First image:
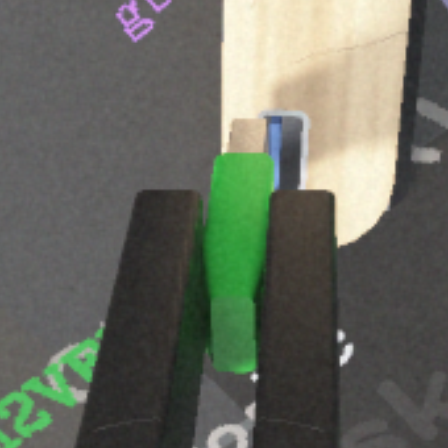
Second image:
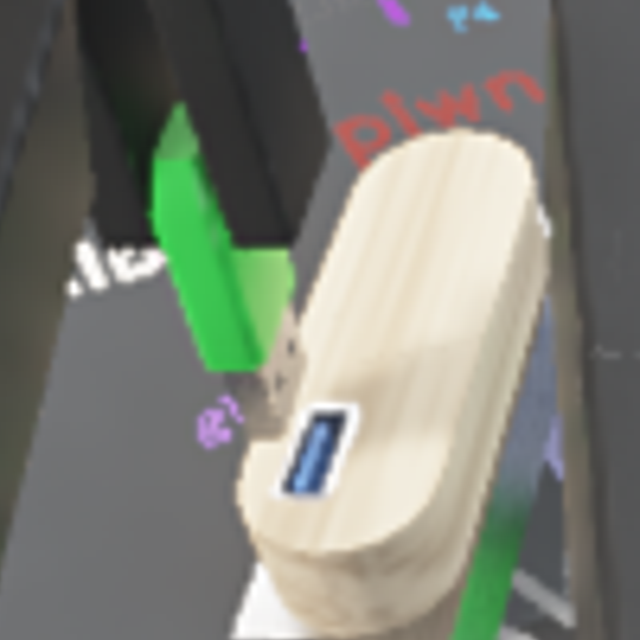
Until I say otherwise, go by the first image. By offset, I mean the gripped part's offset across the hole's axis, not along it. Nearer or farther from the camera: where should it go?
farther
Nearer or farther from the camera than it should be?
nearer
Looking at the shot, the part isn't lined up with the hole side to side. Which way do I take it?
Right
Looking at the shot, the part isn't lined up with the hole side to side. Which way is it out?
Left
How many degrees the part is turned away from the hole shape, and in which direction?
3° counterclockwise
